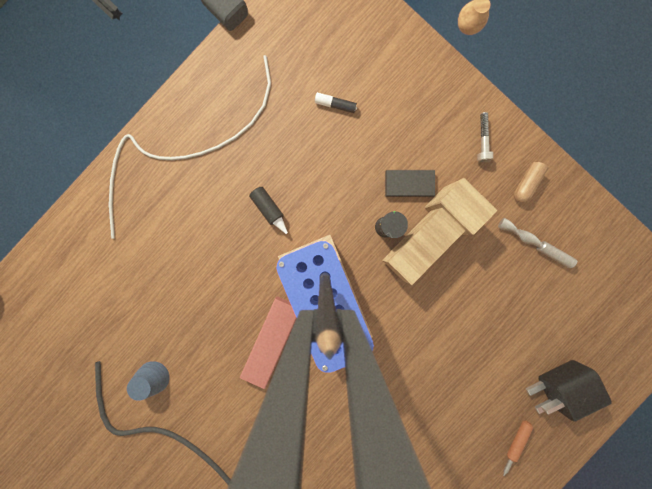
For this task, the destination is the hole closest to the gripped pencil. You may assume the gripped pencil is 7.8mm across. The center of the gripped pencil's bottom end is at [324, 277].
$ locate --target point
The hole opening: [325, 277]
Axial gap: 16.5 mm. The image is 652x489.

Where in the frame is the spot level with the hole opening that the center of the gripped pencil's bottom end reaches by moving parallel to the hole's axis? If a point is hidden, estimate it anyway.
[325, 275]
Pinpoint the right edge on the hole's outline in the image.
[330, 277]
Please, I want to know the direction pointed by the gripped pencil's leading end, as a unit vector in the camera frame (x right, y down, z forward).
[-0.01, -0.02, 1.00]
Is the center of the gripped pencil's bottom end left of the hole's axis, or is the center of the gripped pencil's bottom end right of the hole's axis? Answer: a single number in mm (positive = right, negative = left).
0.0
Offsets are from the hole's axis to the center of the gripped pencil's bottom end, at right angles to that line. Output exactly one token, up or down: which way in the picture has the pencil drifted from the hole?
up
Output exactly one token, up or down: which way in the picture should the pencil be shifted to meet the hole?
down
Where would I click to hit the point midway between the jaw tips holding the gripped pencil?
[327, 313]
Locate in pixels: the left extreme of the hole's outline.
[319, 277]
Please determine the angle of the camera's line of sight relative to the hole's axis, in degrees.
7°
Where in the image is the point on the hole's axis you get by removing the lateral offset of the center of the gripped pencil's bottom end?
[325, 279]
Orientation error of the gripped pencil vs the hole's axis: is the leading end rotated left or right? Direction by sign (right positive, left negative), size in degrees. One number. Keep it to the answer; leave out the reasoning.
-1
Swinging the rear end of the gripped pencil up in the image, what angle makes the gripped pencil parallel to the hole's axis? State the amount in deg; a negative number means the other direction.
1
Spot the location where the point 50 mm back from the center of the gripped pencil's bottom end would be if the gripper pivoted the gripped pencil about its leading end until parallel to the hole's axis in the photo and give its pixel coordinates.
[324, 288]
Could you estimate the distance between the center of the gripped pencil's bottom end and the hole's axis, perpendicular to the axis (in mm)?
1.5 mm
